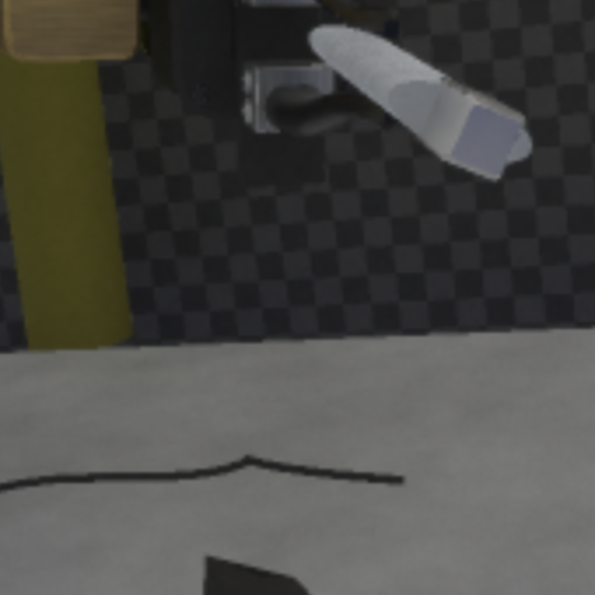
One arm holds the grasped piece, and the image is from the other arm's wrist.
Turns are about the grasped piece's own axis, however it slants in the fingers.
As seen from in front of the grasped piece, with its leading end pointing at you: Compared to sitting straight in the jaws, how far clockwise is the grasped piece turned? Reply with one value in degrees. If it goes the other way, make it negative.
+24
